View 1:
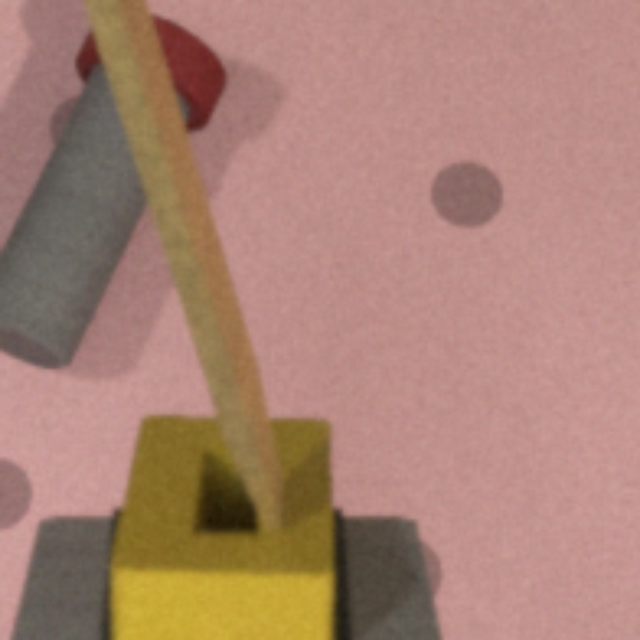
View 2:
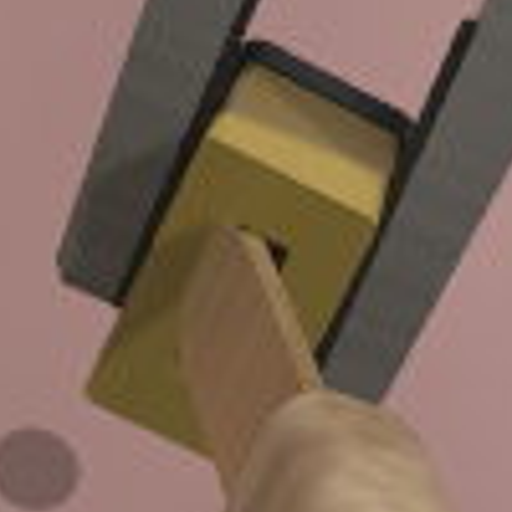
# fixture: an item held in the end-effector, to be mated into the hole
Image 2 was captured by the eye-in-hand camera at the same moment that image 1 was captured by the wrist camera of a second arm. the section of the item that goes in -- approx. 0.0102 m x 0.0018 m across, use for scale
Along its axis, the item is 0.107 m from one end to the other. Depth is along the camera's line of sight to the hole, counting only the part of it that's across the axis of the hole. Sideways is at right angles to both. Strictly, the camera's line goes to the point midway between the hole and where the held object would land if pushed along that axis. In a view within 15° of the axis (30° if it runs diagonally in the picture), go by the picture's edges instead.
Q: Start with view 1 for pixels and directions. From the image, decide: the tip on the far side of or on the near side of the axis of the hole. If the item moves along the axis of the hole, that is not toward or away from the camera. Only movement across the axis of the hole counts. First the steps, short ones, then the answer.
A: View 1: tip at x=275, y=507, hole at x=229, y=488
View 2: tip at x=205, y=255, hole at x=227, y=311
Let g be the gap along the axis, d the offset away from view 1's camera, and s the offset to the right in view 1
s ≈ 3.1 mm
In view 1 it looks -1.2 mm out along the axis: 0.88 g + 0.47 d - 0.01 s = -1.2
In view 2 it looks -3.0 mm out along the axis: 0.31 g + 0.95 d - 0.02 s = -3.0
Solving: g = 0.4 mm, d = -3.2 mm
Answer: near side
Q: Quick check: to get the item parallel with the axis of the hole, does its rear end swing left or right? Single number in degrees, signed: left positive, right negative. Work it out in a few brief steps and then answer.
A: Tip at x=275, y=507
30 mm back along its center line: x=142, y=84
If it were straight, that would be at x=283, y=64
The difference has a component of 140.1 px left
At about 16.76 px/mm, that's 140.1 / 16.76 = 8.4 mm
Its rear end leans asin(8.4 / 30) = 16° that way, so its tip points right
Answer: -16
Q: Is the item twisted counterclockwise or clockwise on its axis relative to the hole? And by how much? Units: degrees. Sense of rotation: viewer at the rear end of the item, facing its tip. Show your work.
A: Across its tip, its midline runs from x=268, y=508 to x=281, y=505
Matched to the hole, that would run from x=268, y=508 to x=281, y=505
So it's rolled about 0°
Answer: 0 degrees
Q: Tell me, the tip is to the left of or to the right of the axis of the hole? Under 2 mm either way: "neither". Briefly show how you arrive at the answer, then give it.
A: Tip at x=275, y=507, hole at x=229, y=488
Gap along the axis ≈ 0.3 mm
Pushed straight in, it lands at x=275, y=511
Its miss has a component of 46.2 px right
Scale that way ≈ 14.82 px/mm
Offset = 46.2 / 14.82 = 3.1 mm
Answer: right
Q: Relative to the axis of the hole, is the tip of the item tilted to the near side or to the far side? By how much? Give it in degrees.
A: far side, 1 degree
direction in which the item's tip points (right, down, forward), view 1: [0.27, 0.87, 0.40]
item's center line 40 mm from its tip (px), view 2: x=294, y=496
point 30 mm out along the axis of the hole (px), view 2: x=169, y=446
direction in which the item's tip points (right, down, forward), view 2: [-0.21, -0.50, 0.84]
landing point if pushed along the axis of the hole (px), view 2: x=206, y=254
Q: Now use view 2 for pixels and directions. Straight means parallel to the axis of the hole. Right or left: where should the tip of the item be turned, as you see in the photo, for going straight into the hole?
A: right
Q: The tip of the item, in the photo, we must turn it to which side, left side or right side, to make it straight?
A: right
